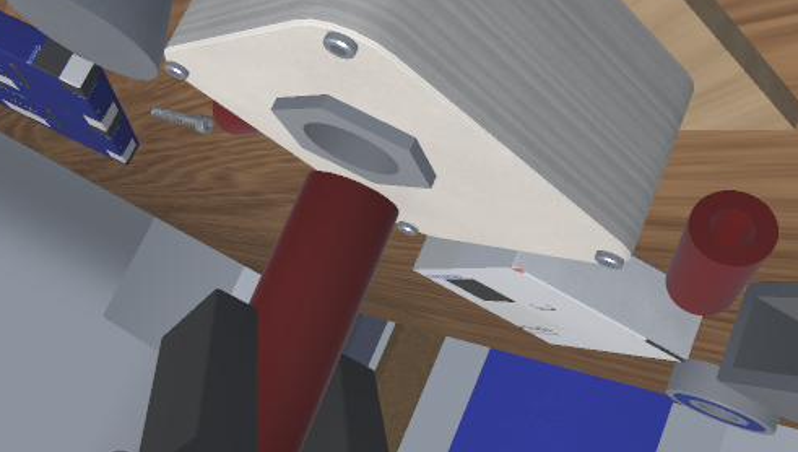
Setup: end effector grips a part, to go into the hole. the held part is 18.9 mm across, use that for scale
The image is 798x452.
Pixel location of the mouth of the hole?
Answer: [350, 149]

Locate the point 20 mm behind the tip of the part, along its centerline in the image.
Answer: [310, 291]

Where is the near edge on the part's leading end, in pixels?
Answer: [359, 182]

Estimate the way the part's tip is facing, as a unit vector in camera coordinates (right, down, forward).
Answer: [0.41, -0.87, 0.26]

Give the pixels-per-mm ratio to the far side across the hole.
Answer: 1.5

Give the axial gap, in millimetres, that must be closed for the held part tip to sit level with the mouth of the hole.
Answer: 6.6 mm

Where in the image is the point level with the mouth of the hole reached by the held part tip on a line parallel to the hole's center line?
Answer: [366, 164]

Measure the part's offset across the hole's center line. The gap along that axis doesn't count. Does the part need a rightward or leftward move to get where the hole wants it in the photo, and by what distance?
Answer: Leftward, 4.0 mm

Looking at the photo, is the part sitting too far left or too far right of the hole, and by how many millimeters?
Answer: Too far right, 4.0 mm

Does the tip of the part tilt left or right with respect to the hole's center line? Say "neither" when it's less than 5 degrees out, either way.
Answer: neither

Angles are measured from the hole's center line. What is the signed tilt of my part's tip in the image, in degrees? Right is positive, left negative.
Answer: -1.6°

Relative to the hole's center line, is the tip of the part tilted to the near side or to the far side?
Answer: far side

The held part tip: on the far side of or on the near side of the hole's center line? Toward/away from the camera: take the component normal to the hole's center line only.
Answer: far side
